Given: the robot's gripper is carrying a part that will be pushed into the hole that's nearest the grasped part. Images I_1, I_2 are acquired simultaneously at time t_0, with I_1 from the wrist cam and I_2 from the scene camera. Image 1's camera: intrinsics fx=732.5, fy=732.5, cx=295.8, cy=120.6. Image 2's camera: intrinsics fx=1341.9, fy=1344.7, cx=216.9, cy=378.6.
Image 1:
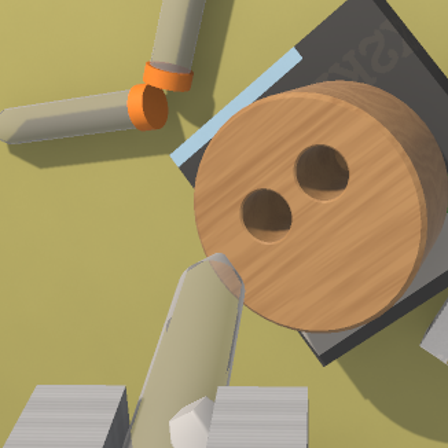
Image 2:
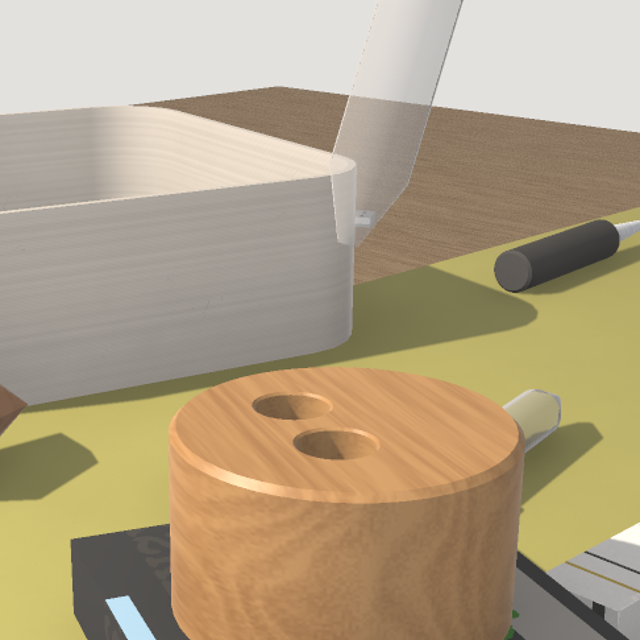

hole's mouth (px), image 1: [266, 216]
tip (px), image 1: [219, 259]
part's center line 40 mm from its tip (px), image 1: [184, 395]
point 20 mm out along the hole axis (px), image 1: [230, 240]
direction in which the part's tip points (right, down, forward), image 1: [0.03, -0.33, 0.94]
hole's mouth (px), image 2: [336, 442]
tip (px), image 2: [347, 244]
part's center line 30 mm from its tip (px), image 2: [404, 54]
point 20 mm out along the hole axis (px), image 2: [339, 323]
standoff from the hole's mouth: 31.8 mm
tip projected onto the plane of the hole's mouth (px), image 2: [342, 436]
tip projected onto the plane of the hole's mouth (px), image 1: [277, 218]
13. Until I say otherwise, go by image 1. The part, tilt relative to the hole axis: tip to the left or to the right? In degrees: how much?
left, 18 deg
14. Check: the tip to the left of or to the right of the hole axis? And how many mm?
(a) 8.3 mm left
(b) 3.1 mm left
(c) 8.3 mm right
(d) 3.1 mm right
d
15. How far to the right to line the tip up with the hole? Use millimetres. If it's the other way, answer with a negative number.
-3.1
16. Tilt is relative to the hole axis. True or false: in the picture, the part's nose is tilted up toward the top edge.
True
